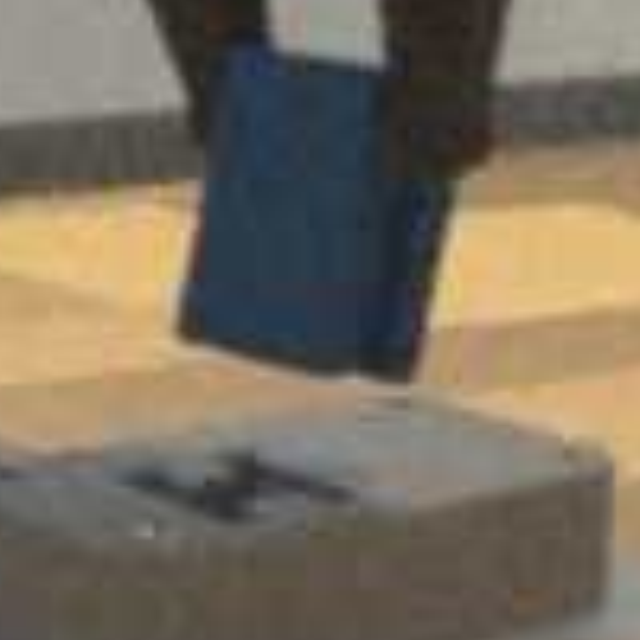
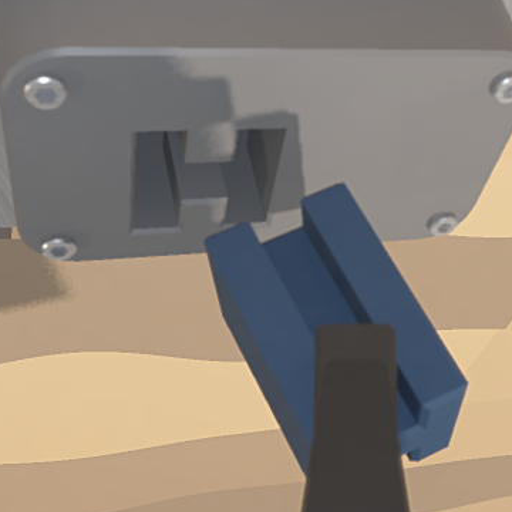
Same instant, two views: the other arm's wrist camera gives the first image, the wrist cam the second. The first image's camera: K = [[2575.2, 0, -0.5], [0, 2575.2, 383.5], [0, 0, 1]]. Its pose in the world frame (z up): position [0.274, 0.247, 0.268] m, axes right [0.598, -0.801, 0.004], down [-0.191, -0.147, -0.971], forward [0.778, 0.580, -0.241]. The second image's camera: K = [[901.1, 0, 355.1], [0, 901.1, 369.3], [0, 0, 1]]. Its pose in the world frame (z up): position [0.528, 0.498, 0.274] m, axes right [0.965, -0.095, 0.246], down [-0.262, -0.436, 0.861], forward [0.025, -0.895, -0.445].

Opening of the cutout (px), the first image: (245, 485)
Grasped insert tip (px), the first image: (293, 363)
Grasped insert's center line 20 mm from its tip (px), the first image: (329, 192)
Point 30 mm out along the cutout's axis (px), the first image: (252, 227)
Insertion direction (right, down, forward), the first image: [0.00, 0.97, 0.24]
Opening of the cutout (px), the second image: (207, 184)
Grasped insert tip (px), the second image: (277, 248)
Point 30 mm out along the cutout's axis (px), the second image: (246, 358)
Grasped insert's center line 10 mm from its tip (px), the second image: (308, 303)
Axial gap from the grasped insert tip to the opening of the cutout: 13.2 mm
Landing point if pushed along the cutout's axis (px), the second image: (258, 177)
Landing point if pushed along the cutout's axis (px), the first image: (290, 473)

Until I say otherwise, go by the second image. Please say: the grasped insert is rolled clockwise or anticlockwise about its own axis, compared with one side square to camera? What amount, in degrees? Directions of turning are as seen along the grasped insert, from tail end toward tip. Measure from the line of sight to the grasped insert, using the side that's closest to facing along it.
12.2° clockwise

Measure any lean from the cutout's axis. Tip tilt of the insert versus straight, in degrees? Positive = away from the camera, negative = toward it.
-3.2°

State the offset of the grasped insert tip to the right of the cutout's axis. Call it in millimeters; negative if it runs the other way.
7.6

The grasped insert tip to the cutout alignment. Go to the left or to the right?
Left

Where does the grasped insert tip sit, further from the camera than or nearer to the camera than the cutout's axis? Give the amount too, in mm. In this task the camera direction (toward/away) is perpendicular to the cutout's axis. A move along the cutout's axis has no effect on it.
1.0 mm further

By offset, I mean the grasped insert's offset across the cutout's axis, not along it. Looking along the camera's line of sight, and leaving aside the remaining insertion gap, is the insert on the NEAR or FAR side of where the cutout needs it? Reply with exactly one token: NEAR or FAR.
FAR

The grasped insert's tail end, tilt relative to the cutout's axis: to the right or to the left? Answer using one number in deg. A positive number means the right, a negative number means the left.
13.0

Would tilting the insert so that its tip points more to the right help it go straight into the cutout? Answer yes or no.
yes

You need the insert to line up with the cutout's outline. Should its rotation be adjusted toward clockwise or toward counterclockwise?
It should be adjusted toward clockwise.

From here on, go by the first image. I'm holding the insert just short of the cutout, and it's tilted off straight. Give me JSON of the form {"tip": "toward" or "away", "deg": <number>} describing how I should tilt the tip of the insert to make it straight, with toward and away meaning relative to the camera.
{"tip": "away", "deg": 9.1}
